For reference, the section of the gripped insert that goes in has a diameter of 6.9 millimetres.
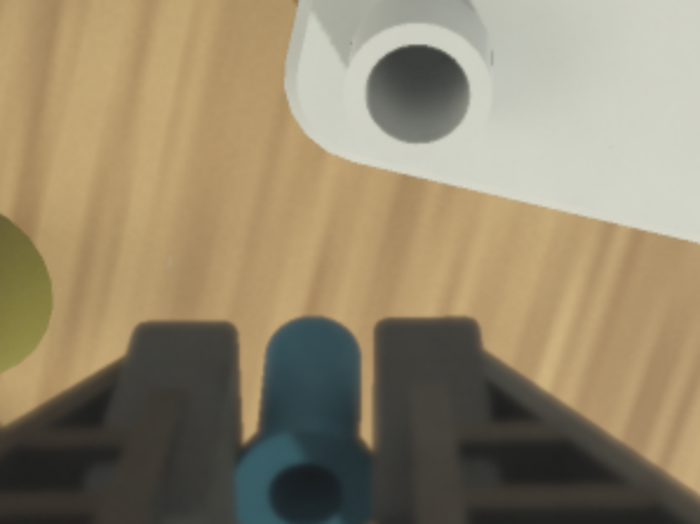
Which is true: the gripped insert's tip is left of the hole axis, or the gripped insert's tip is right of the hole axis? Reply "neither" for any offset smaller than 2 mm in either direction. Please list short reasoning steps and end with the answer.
Tip at (313, 359), hole at (417, 94)
Gap along the axis ≈ 40.3 mm
Pushed straight in, it lands at (350, 148)
Its miss has a component of 58.7 px left
Scale that way ≈ 11.33 px/mm
Offset = 58.7 / 11.33 = 5.2 mm
Final answer: left

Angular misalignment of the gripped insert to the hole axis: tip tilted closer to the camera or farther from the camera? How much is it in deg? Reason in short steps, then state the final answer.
Tip at (313, 359)
10 mm back along its center line: (309, 427)
If it were straight, that would be at (300, 428)
The difference has a component of 1.6 px closer to the camera
At about 12.95 px/mm, that's 1.6 / 12.95 = 0.1 mm
Its back end leans asin(0.1 / 10) = 1° that way, so its tip points farther from the camera
Final answer: 1 deg farther

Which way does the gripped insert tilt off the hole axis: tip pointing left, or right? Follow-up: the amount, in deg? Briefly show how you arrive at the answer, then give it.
Tip at (313, 359)
10 mm back along its center line: (309, 427)
If it were straight, that would be at (300, 428)
The difference has a component of 8.3 px right
At about 14.94 px/mm, that's 8.3 / 14.94 = 0.6 mm
Its back end leans asin(0.6 / 10) = 3° that way, so its tip points left
Final answer: 3 deg left

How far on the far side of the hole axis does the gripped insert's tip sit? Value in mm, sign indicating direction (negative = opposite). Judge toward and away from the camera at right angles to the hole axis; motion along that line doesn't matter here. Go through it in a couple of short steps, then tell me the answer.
Tip at (313, 359), hole at (417, 94)
Gap along the axis ≈ 40.3 mm
Pushed straight in, it lands at (350, 148)
Its miss has a component of 62.8 px farther from the camera
Scale that way ≈ 10.63 px/mm
Offset = 62.8 / 10.63 = 5.9 mm
Final answer: 5.9
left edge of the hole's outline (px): (365, 87)
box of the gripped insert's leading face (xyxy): [264, 315, 361, 401]
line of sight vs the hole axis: 20 deg
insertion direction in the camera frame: [0.08, -0.45, 0.89]
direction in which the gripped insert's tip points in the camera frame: [0.02, -0.45, 0.89]
